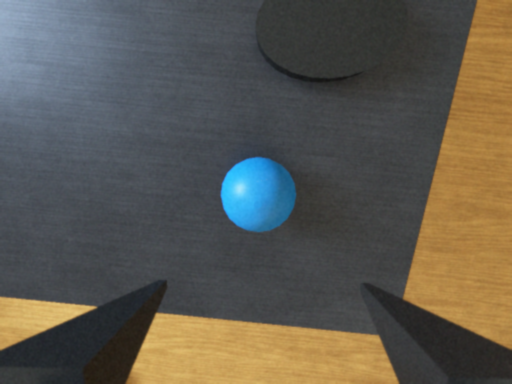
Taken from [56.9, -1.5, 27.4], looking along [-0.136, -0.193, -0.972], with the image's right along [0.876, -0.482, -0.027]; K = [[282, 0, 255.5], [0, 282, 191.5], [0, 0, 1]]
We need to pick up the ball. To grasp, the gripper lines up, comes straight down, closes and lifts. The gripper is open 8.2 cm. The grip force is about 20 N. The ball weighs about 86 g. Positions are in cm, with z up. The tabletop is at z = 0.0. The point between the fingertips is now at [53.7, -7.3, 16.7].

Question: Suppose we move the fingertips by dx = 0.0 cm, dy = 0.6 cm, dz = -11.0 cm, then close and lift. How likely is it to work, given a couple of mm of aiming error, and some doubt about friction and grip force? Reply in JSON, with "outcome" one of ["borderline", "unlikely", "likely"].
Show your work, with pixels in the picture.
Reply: Open fingertips: [208, 202] and [310, 203]
Their height above the table: 5.7 cm
Way in: clear.
The fingers overlap it by 0.8 cm from their tips.
They meet a corner or a slope.
That's too steep for friction to hold.
Answer: {"outcome": "unlikely"}
